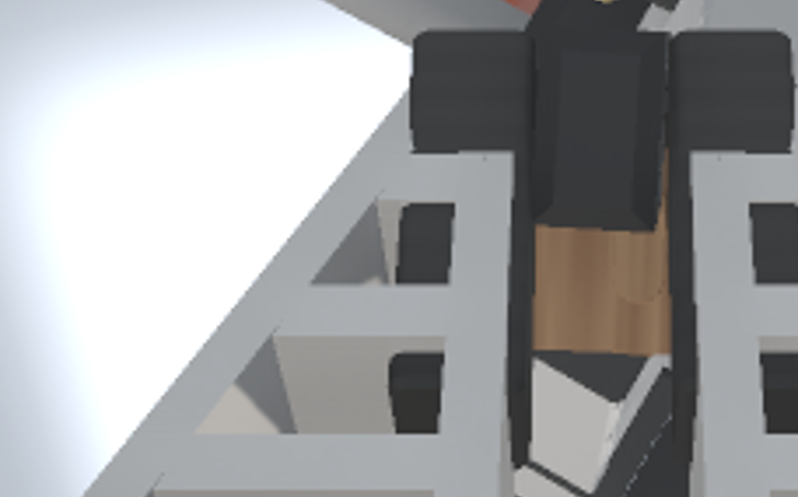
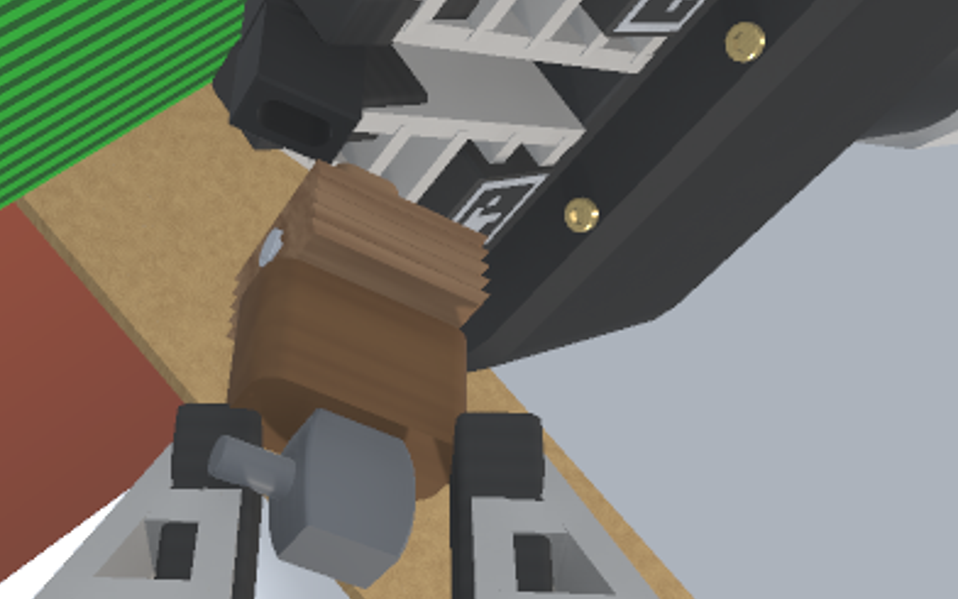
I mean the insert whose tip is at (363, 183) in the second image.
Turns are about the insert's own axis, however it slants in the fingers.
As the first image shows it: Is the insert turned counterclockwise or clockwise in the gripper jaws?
counterclockwise
